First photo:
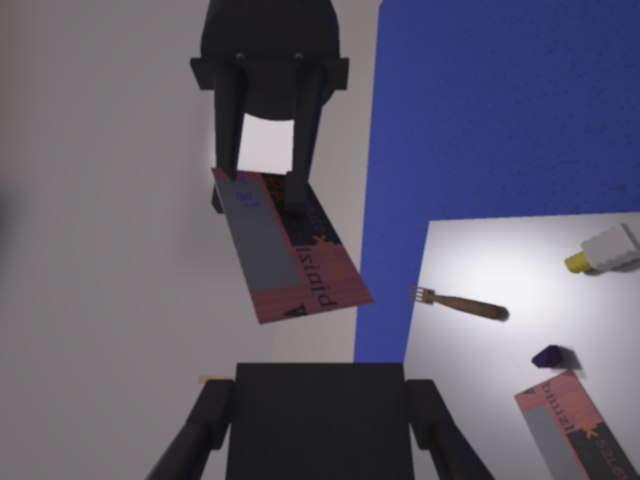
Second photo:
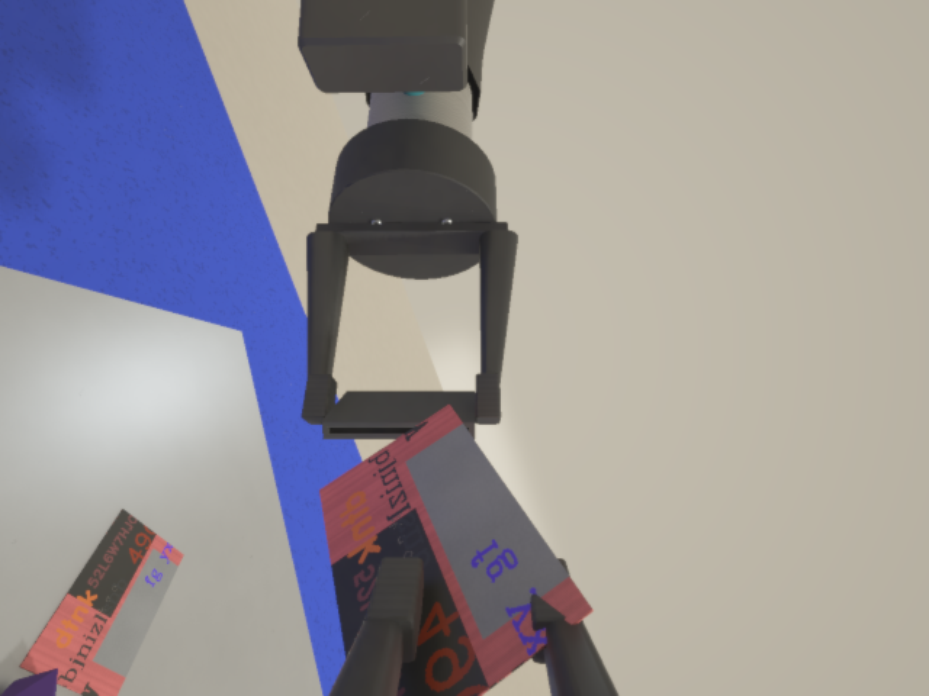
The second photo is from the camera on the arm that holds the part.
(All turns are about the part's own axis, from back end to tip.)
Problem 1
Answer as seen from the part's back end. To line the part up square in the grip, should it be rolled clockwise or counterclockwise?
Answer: Clockwise

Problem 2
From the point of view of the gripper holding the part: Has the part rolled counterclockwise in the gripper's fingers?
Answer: Yes

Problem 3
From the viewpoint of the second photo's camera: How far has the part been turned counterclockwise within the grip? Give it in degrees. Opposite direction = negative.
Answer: 26
